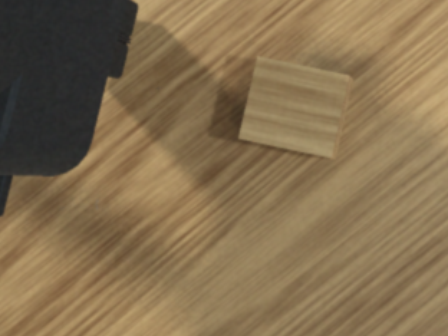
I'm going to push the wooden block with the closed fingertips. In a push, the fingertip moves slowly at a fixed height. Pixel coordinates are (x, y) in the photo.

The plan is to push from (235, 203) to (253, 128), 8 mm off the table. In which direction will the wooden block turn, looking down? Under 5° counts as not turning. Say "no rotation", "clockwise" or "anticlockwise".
clockwise
